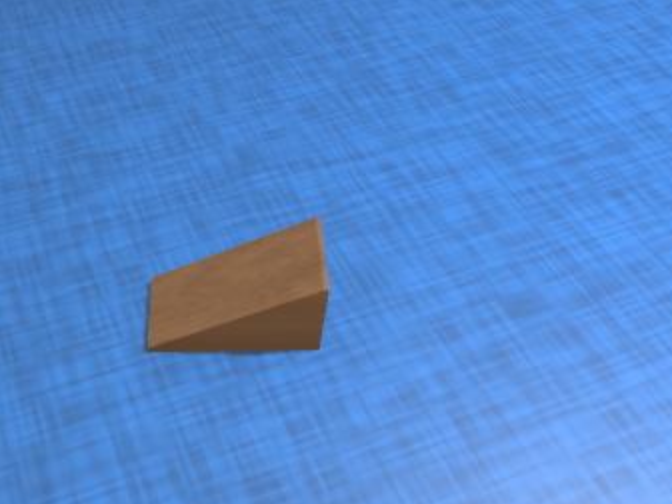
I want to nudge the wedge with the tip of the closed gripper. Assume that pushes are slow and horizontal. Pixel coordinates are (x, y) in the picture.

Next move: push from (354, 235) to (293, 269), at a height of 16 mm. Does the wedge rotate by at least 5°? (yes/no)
no
